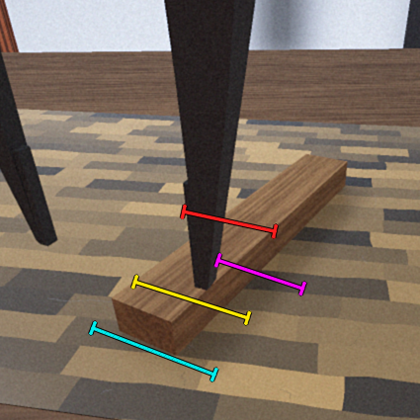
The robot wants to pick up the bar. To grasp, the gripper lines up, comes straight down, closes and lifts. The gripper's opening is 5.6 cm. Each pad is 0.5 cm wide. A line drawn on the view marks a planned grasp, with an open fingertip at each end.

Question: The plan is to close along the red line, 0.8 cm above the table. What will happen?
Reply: A finger hits the bar on the way in.
